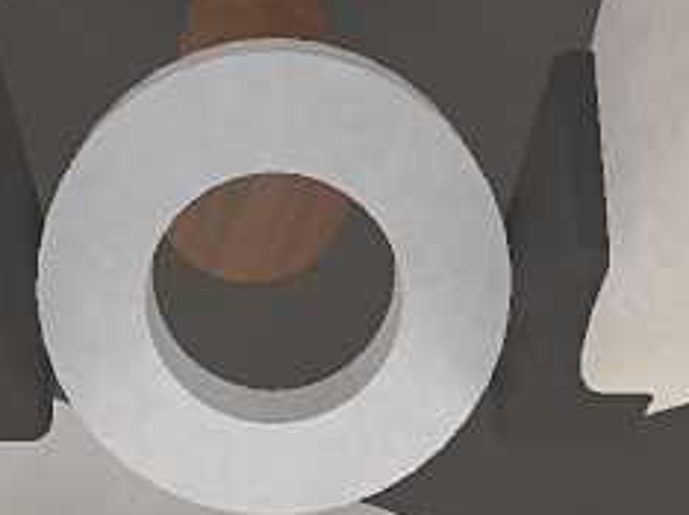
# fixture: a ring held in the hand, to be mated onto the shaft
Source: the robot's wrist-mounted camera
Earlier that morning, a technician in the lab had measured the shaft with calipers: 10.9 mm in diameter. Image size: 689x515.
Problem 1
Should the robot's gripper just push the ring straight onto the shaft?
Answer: Not yet. Swing the ring's back end 5 degrees farther from the camera, pivoting on its leading end. Move the ring 1.3 mm left. Then push it straight on.

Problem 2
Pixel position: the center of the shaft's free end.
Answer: (249, 187)

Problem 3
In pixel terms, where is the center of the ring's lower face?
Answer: (273, 276)

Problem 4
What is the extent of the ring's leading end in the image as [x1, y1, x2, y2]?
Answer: [51, 37, 496, 478]

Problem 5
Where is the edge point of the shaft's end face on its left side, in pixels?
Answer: (150, 184)

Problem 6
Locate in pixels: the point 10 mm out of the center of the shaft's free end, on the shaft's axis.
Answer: (246, 253)

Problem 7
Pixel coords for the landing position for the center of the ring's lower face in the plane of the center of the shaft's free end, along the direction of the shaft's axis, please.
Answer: (273, 187)
